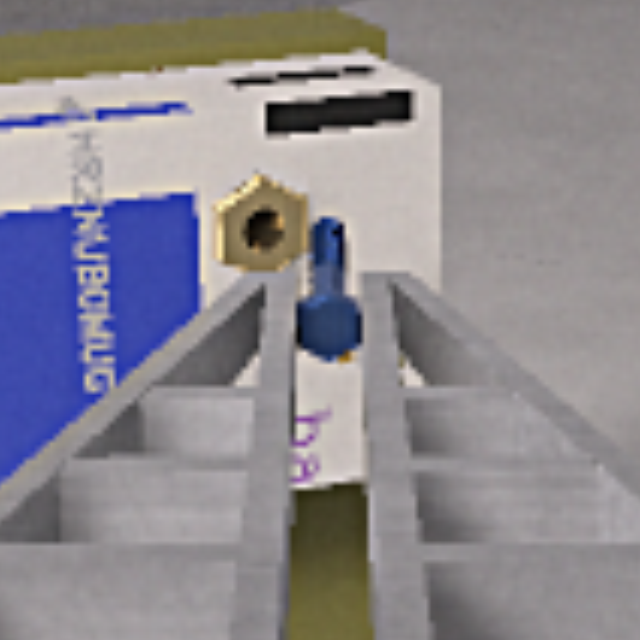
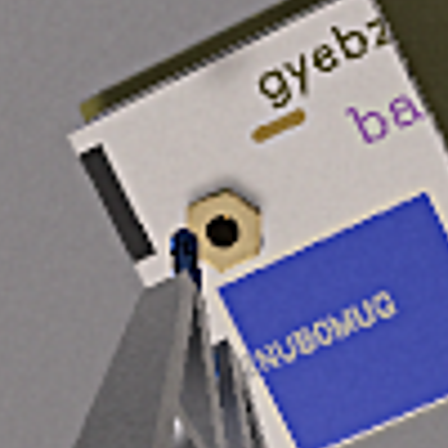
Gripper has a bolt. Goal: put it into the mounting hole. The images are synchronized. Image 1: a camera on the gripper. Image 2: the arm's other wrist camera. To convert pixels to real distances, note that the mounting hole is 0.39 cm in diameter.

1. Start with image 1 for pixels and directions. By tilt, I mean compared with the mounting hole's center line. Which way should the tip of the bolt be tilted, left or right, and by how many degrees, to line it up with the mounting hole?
Left, 19.5 degrees
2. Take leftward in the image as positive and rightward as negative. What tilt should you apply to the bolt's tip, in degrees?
19.5°
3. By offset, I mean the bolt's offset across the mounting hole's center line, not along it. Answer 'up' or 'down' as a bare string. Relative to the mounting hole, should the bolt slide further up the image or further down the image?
down
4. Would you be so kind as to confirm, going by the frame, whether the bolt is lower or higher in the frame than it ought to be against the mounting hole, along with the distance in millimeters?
Higher, 2.2 mm
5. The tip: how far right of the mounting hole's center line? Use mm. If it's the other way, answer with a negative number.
2.4
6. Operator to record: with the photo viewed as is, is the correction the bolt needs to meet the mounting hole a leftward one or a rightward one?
Leftward
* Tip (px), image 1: x=328, y=233
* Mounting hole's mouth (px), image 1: x=263, y=230
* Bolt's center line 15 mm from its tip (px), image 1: x=328, y=286
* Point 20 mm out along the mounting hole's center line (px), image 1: x=340, y=292
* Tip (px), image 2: x=184, y=240
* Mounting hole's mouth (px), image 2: x=222, y=231
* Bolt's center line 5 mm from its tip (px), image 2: x=185, y=264
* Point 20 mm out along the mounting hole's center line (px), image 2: x=201, y=274
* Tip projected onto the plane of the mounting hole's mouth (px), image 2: x=196, y=220
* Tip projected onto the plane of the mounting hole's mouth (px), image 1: x=289, y=204
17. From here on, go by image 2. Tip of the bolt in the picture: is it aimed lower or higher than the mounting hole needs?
higher
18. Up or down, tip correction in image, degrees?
Down 17.2°
